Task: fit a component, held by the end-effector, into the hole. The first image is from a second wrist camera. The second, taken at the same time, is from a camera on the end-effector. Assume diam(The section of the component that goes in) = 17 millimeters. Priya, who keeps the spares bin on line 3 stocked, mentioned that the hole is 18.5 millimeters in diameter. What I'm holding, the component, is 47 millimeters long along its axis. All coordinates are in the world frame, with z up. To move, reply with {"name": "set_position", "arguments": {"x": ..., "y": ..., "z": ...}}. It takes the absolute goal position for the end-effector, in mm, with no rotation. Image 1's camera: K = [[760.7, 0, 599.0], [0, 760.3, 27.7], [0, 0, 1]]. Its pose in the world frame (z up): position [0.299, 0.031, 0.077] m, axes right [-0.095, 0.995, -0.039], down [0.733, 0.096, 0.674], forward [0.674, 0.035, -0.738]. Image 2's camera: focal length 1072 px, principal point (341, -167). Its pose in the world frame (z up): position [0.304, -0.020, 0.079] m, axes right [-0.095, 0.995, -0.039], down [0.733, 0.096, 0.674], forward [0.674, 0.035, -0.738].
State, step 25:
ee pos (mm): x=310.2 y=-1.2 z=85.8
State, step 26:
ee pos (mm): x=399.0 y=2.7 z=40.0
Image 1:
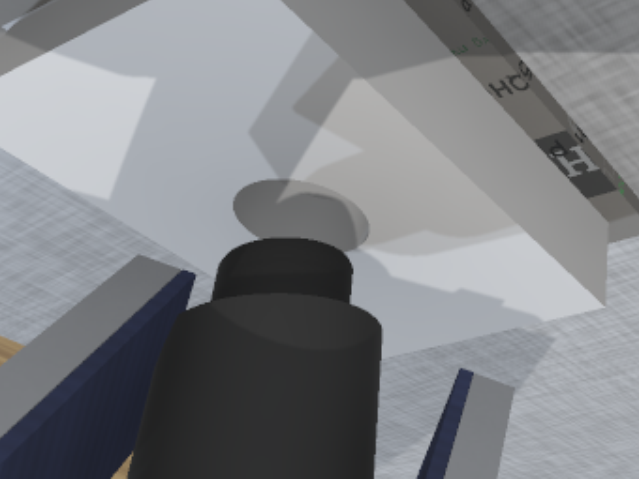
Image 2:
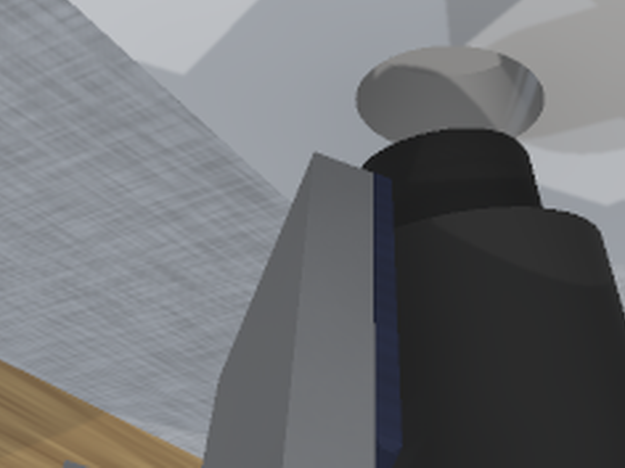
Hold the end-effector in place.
{"name": "set_position", "arguments": {"x": 399.0, "y": 2.7, "z": 40.0}}
